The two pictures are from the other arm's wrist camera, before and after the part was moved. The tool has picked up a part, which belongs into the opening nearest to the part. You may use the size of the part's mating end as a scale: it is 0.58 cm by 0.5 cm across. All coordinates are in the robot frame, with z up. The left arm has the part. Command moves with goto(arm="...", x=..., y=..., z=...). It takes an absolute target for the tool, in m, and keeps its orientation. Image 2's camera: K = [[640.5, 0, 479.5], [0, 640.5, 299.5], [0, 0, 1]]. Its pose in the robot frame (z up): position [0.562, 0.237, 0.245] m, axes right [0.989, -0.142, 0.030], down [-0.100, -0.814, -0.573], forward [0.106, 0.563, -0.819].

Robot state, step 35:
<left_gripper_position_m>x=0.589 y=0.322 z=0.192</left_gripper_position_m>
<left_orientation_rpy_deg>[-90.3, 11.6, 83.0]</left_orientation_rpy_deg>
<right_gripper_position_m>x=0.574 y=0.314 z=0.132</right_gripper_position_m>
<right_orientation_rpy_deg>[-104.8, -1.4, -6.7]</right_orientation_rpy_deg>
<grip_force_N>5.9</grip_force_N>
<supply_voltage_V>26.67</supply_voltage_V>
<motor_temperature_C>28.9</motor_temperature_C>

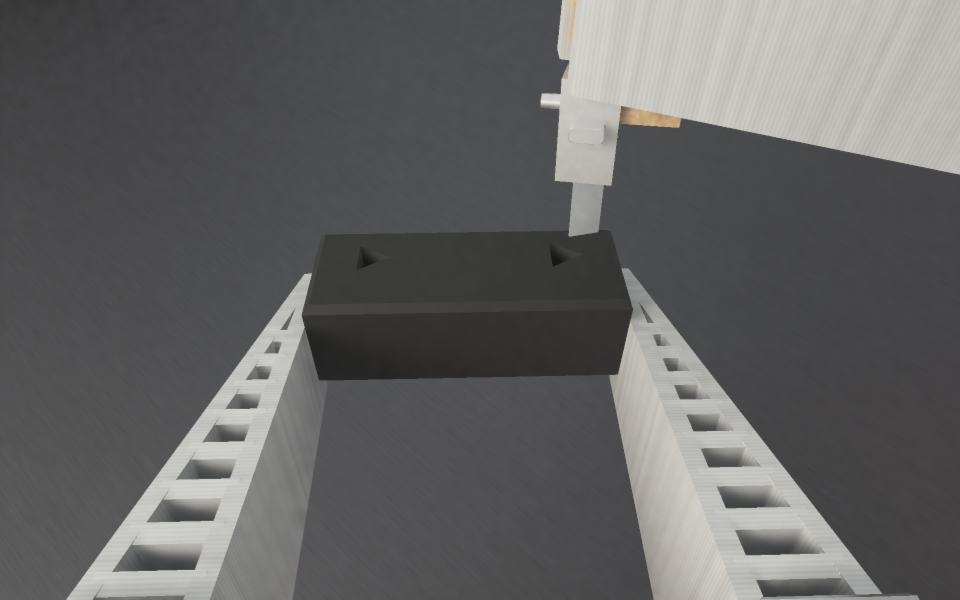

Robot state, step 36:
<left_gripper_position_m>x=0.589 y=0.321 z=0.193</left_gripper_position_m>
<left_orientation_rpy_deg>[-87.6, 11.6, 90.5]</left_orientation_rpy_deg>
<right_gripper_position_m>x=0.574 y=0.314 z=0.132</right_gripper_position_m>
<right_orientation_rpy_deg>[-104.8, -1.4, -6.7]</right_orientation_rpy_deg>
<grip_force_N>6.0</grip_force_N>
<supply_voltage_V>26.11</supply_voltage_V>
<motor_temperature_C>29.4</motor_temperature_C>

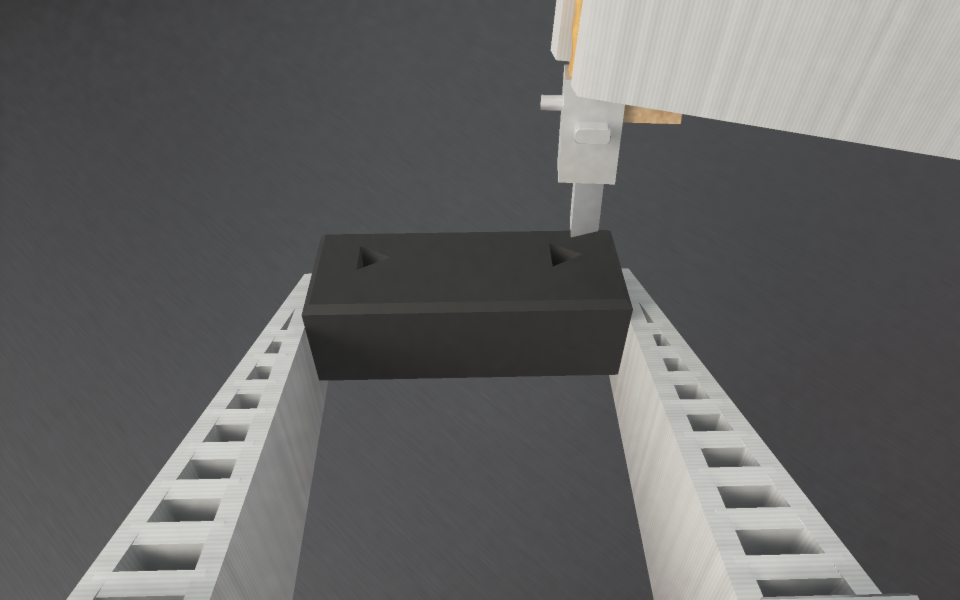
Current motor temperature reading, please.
29.4 C
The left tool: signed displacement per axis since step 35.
x=0.000 y=-0.001 z=0.001
